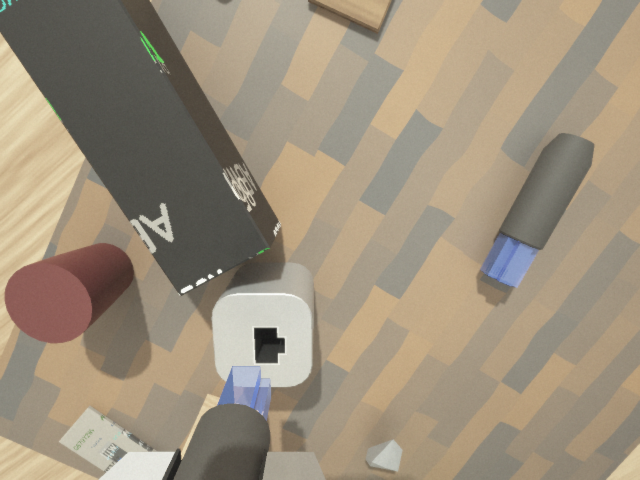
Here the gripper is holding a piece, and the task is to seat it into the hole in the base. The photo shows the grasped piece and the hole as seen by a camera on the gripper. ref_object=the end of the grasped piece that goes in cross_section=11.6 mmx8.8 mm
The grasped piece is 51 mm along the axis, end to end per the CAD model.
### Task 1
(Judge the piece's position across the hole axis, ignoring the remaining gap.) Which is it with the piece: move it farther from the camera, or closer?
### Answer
Move it farther from the camera, 2.9 mm.
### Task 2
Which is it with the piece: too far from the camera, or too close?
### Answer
Too close to the camera, 2.9 mm.
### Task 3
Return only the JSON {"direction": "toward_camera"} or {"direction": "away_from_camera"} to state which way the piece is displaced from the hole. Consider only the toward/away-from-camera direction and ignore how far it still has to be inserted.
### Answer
{"direction": "toward_camera"}
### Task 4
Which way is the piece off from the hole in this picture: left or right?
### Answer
left
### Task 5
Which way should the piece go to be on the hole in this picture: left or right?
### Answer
right
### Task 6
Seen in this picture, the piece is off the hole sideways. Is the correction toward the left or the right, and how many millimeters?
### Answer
Toward the right, 1.7 mm
